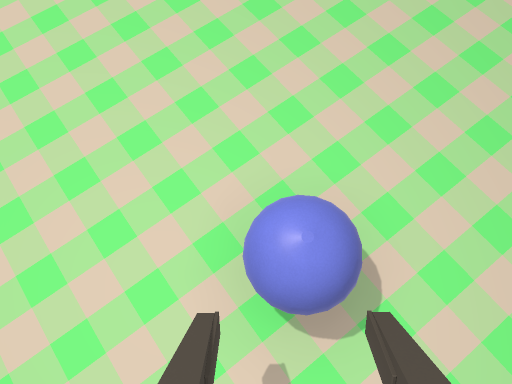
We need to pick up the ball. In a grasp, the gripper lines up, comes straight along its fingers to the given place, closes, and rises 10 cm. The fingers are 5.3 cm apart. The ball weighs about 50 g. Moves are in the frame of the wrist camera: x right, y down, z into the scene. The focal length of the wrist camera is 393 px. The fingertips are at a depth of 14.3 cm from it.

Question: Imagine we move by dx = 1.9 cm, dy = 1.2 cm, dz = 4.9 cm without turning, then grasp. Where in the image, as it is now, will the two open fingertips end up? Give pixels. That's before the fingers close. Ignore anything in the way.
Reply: (266, 312) and (375, 312)

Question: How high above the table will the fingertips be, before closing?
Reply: 0.6 cm

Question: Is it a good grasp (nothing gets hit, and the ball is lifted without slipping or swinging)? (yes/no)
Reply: no

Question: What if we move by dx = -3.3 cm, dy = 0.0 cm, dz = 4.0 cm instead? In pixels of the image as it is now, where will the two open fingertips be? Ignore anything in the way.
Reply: (157, 293) and (270, 292)
